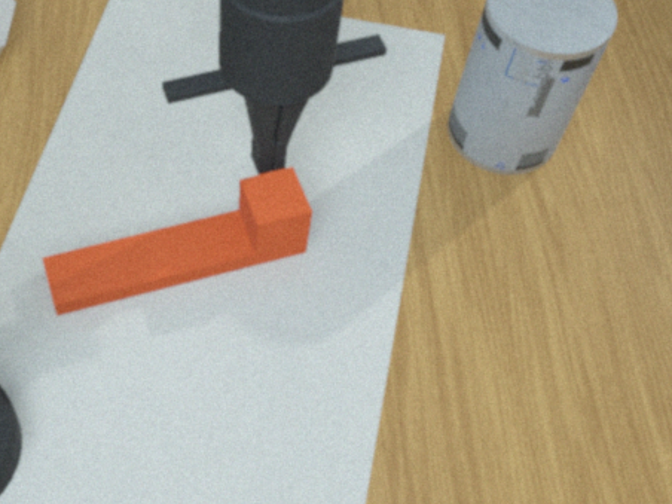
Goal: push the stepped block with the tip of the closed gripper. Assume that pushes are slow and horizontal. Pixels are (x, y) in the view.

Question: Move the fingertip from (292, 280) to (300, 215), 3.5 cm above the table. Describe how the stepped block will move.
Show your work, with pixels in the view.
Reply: In the view, it goes mostly up.
The center of mass is at (208, 240). Projected to the push's height, it's at (208, 221).
The push's line passes right of the center of mass.
Pushing up, right of the center of mass, turns it counterclockwise.
Answer: It slides, and turns counterclockwise by about 10° (seen from above).
